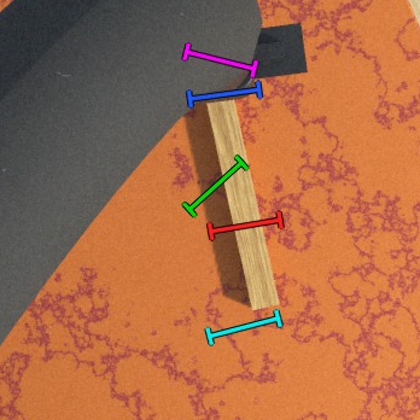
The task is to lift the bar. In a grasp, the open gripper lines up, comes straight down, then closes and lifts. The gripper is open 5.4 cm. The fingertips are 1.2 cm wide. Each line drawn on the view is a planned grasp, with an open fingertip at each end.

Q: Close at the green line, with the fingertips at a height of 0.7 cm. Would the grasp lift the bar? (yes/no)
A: no
